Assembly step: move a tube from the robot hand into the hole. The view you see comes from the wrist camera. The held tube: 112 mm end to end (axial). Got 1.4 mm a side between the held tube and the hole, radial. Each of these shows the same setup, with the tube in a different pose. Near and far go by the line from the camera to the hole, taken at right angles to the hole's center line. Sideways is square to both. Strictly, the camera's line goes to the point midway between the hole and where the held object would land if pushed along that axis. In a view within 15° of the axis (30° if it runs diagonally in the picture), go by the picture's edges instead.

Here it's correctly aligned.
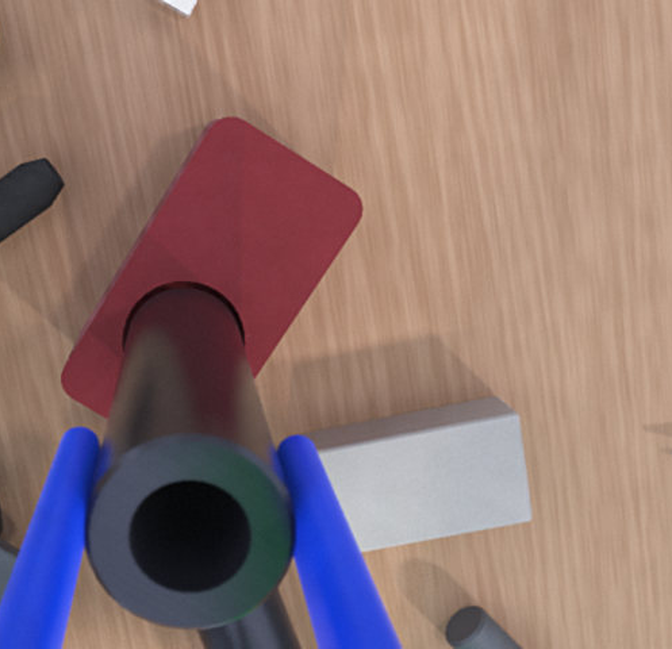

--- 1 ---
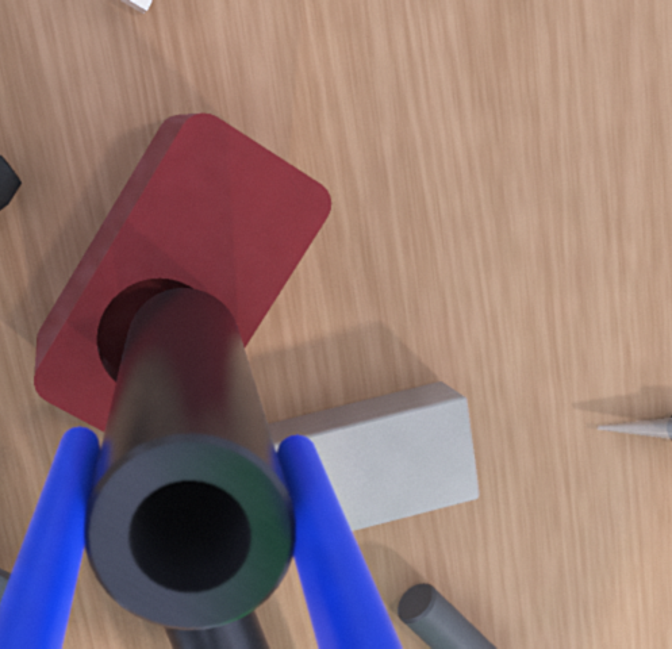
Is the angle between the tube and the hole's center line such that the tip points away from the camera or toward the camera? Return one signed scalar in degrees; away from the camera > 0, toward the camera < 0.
4
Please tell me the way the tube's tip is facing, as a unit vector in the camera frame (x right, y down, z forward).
[0.02, -0.22, 0.98]

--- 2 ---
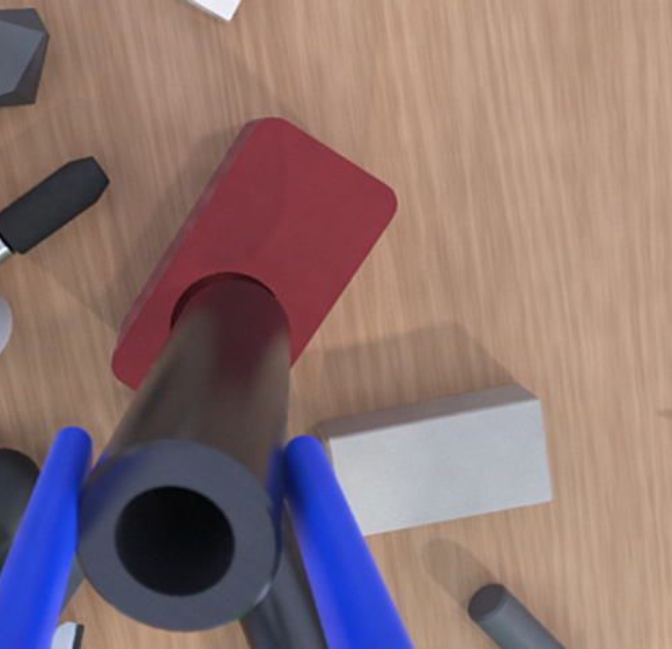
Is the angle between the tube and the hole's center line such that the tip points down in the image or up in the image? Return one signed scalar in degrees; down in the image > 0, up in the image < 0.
-2
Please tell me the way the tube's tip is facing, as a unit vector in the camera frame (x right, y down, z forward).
[0.16, -0.25, 0.96]

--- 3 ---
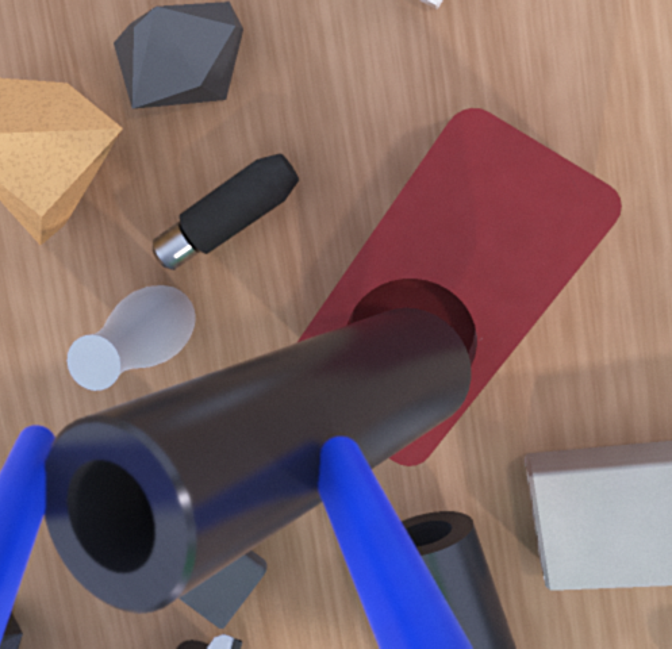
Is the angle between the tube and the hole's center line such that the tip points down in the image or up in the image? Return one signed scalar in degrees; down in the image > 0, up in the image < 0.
1
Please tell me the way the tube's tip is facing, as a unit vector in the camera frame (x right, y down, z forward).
[0.62, -0.16, 0.77]

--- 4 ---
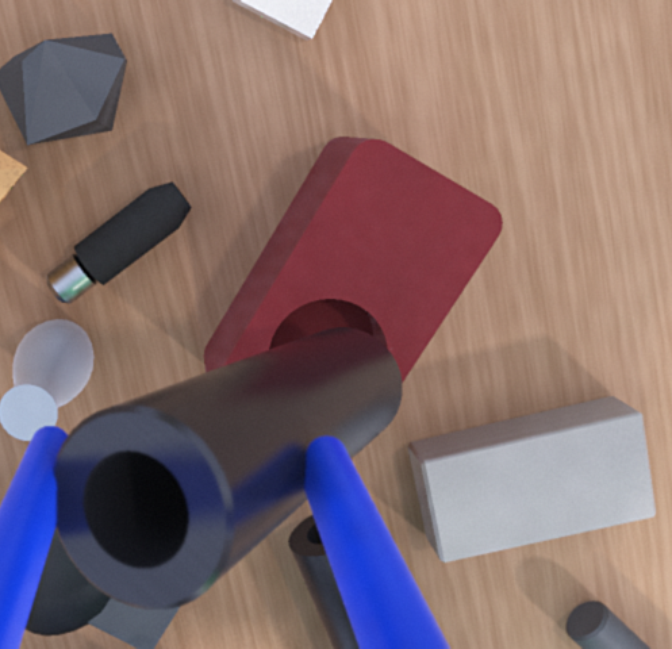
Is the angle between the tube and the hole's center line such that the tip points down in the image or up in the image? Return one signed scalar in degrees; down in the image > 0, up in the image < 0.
6
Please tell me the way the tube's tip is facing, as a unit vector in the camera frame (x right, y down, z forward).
[0.45, -0.10, 0.89]

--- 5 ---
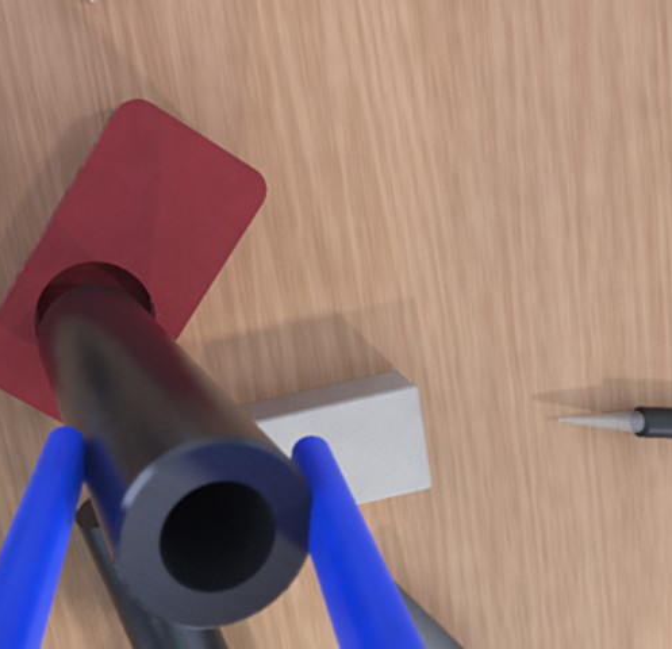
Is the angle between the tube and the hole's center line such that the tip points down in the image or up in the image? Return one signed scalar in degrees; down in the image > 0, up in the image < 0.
-1
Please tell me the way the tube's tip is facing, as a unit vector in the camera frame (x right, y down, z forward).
[-0.22, -0.23, 0.95]

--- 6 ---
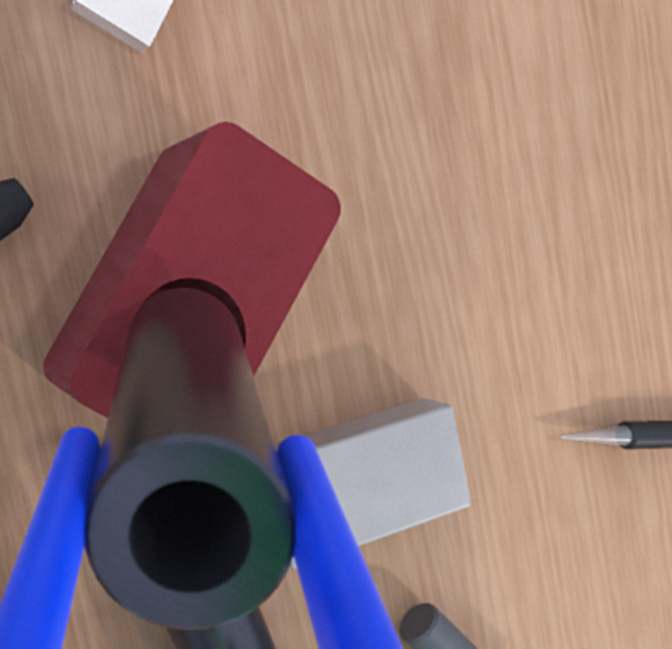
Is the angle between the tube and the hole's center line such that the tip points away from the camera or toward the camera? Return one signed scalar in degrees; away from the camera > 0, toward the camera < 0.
15
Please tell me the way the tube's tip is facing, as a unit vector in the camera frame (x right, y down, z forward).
[0.02, -0.22, 0.98]

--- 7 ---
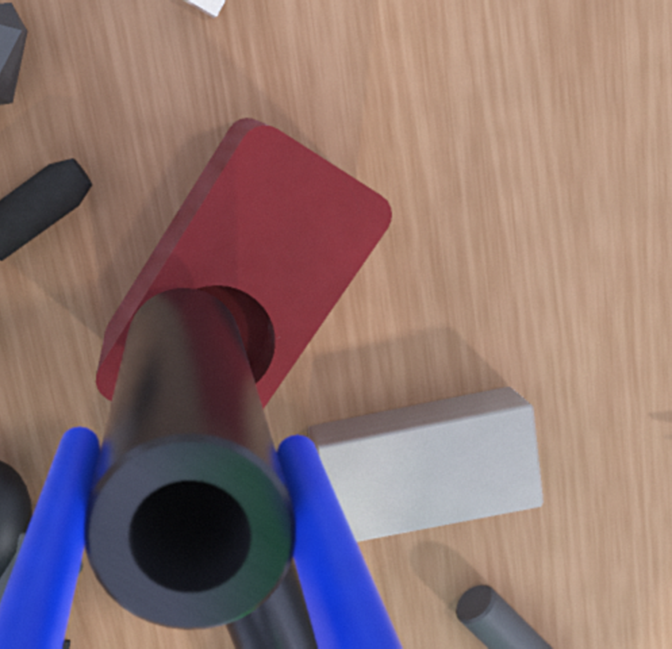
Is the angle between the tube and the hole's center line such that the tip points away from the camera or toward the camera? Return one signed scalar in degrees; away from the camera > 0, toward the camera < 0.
3
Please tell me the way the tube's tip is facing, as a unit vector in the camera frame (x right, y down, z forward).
[0.02, -0.22, 0.98]
